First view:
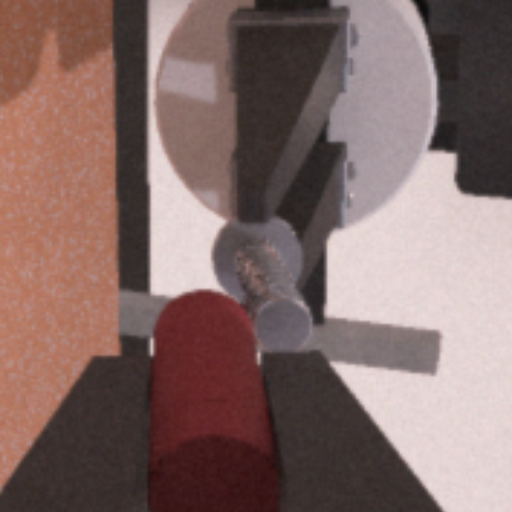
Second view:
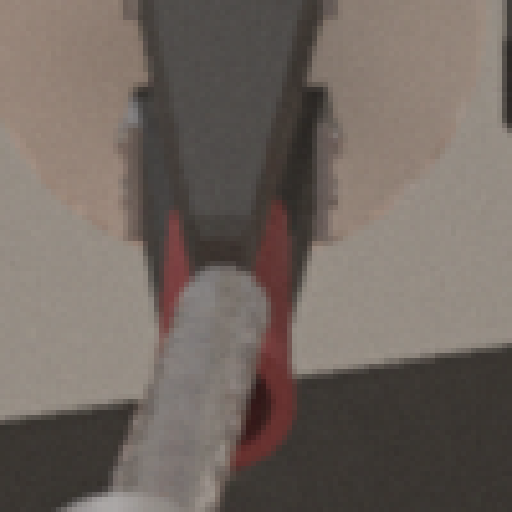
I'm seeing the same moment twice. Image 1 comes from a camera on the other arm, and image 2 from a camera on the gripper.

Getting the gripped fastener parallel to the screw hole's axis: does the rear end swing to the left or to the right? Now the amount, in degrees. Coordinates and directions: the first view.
right, 1°

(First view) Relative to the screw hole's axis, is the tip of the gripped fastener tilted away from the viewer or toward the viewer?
toward

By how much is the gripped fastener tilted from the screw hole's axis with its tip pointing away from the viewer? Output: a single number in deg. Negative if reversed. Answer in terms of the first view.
-6
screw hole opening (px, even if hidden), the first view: (203, 336)
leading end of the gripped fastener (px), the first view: (283, 326)
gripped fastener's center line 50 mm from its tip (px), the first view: (257, 259)
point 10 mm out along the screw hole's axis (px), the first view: (201, 311)
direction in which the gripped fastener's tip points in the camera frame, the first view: [0.00, 0.22, -0.98]
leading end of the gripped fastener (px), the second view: (224, 308)
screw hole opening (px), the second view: (223, 404)
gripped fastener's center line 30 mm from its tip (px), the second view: (174, 464)
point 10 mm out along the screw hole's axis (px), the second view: (221, 454)
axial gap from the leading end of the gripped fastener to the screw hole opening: 3 mm
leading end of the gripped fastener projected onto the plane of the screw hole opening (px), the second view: (224, 296)
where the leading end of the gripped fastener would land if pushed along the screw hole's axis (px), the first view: (284, 333)
